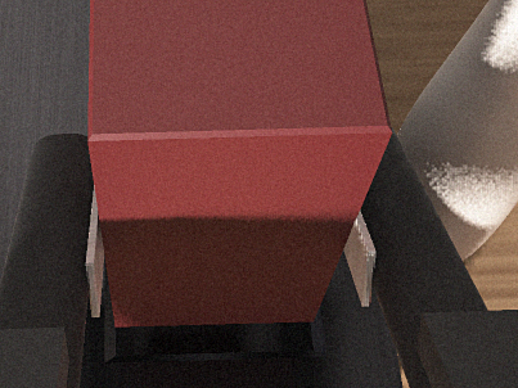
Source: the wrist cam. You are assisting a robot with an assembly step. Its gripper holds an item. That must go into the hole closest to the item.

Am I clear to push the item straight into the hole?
Yes. It's lined up and straight, so guide it straight in.

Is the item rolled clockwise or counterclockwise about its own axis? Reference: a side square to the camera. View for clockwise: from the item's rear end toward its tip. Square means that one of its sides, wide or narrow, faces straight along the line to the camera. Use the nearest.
counterclockwise
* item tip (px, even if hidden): [208, 237]
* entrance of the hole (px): [209, 259]
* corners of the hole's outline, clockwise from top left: [114, 180], [293, 175], [315, 347], [114, 352]
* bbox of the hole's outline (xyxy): [114, 175, 315, 352]
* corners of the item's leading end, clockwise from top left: [117, 163], [289, 158], [309, 319], [118, 325]
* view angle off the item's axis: 27°
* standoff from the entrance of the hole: 9.9 mm
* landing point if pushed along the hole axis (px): [206, 259]
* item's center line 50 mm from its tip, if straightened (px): [222, 79]
